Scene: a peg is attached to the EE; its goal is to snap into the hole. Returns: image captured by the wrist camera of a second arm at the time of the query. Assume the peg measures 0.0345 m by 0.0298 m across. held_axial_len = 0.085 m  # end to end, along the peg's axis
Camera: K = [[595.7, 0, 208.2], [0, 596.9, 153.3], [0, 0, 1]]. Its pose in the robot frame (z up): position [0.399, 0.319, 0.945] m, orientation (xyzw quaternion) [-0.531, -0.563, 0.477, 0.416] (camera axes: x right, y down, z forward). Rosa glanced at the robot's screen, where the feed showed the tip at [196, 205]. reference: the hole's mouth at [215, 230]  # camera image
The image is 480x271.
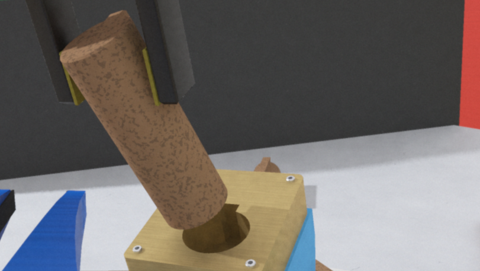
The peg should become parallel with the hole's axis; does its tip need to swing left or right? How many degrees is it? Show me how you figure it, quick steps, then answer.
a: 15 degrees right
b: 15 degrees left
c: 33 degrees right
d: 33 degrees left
Tip at [196, 205]
50 mm back along its center line: [141, 114]
If it were straight, that would be at [173, 102]
The difference has a component of 33.4 px left
At about 2.56 px/mm, that's 33.4 / 2.56 = 13.0 mm
Its rear end leans asin(13.0 / 50) = 15° that way, so its tip points right
Final answer: b

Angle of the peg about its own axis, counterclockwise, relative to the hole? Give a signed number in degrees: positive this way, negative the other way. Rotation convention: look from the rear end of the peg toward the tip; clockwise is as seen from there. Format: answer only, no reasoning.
1

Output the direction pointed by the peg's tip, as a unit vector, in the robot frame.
[-0.38, 0.36, -0.85]

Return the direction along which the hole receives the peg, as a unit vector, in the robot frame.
[-0.33, 0.11, -0.94]

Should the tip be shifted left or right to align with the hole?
right

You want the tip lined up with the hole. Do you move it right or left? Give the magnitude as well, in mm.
right, 5.7 mm

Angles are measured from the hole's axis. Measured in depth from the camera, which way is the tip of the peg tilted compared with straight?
Away from the camera

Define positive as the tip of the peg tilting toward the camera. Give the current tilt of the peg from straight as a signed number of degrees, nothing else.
-2

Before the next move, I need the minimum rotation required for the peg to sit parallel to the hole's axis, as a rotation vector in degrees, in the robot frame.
[-14, -5, 4]

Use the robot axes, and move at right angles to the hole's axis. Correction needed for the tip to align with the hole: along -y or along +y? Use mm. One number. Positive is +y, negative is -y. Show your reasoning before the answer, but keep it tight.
Move right ≈ 5.7 mm, along [-0.16, 0.97, 0.17]
Move farther from the camera ≈ -3.3 mm, along [-0.93, -0.20, 0.30]
y: 5.7 × 0.97 + -3.3 × -0.2 = 6.2 mm
Final answer: 6.2

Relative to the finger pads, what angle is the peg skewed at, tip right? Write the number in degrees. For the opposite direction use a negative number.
13

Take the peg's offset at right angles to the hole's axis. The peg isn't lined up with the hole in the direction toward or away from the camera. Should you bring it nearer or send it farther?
Nearer
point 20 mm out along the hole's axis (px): [207, 193]
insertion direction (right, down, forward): [0.18, 0.85, 0.49]
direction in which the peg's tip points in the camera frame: [0.42, 0.75, 0.51]

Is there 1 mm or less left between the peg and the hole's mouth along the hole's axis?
no
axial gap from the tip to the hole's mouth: 12.9 mm
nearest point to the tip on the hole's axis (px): [210, 206]
